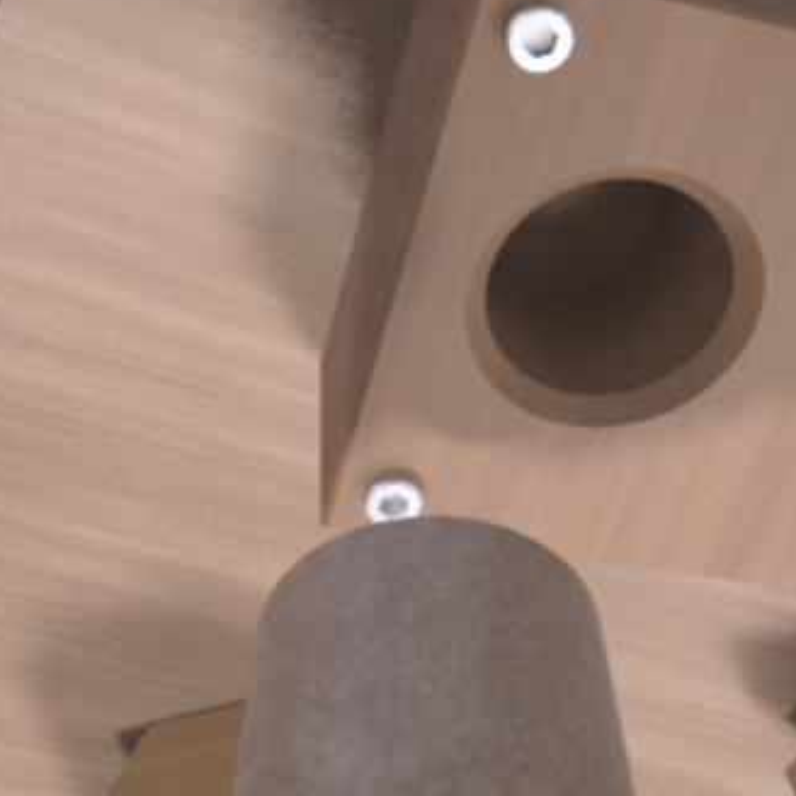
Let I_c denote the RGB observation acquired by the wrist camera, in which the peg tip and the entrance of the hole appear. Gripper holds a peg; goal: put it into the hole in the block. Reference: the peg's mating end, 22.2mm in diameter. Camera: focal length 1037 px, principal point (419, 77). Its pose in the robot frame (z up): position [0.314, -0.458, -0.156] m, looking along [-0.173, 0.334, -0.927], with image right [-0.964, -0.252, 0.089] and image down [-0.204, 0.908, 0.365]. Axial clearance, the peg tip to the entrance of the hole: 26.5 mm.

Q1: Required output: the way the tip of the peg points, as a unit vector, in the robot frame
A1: [-0.07, -0.03, -1.00]
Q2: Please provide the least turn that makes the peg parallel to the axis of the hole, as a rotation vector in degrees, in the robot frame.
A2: [2, -4, 0]
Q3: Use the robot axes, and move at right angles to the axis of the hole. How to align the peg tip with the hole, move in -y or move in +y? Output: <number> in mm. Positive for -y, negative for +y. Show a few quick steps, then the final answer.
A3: Move right ≈ 20.1 mm, along [-0.87, -0.49, 0.00]
Move away from the camera ≈ -2.1 mm, along [-0.49, 0.87, 0.00]
y: 20.1 × -0.49 + -2.1 × 0.87 = -11.7 mm
Final answer: 11.7
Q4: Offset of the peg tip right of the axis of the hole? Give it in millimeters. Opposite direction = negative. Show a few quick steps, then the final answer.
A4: Tip at (429, 647), hole at (616, 304)
Gap along the axis ≈ 26.5 mm
Pushed straight in, it lands at (399, 384)
Its miss has a component of 229.9 px left
Scale that way ≈ 11.45 px/mm
Offset = 229.9 / 11.45 = 20.1 mm
Final answer: -20.1
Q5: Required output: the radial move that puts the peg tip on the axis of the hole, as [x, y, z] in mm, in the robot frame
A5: [-16.5, -11.7, 0.0]
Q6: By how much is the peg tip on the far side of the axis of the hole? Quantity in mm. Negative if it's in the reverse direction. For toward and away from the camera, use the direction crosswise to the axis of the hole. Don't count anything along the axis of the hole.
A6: 2.1
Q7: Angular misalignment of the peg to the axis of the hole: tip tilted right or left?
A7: Right
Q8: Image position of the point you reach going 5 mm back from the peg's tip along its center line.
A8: (431, 721)
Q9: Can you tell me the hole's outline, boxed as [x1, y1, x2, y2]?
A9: [488, 189, 742, 409]
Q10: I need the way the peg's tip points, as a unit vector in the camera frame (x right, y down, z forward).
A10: [-0.01, -0.38, 0.93]
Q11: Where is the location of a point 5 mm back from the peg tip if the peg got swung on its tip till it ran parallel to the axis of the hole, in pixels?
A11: (437, 720)
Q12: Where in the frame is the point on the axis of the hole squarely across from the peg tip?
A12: (727, 542)
